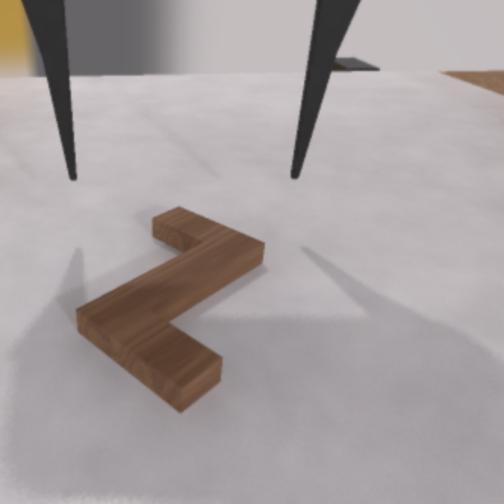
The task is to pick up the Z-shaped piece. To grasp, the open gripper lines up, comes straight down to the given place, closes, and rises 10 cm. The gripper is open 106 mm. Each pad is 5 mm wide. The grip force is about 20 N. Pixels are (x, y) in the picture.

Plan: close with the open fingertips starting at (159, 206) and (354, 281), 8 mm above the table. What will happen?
A finger catches its edge, and pushes it aside.
